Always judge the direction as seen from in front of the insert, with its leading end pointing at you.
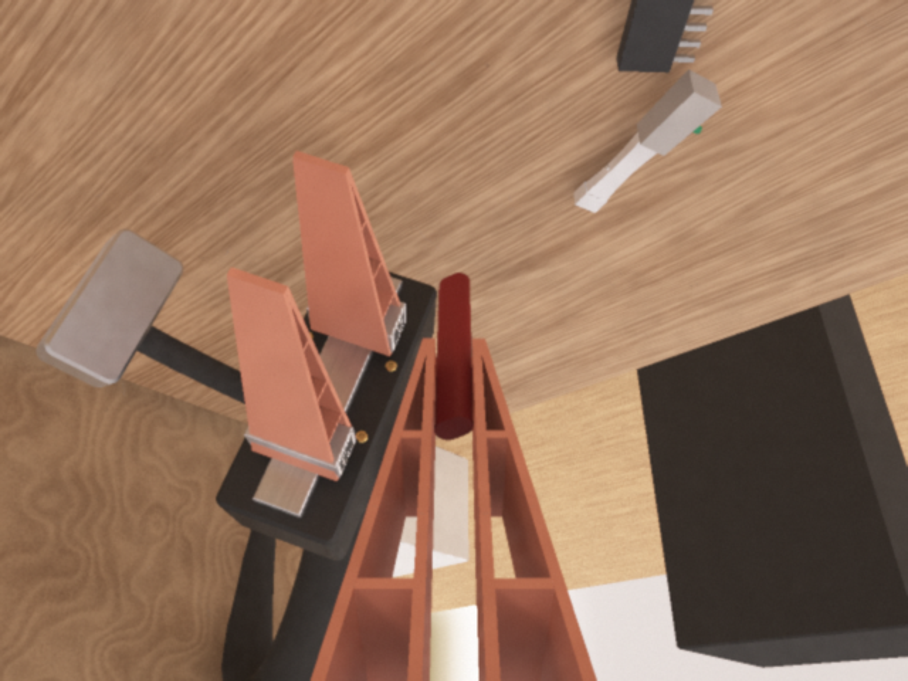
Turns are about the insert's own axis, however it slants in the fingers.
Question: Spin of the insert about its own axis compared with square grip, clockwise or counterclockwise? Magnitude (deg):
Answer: Clockwise, 30°
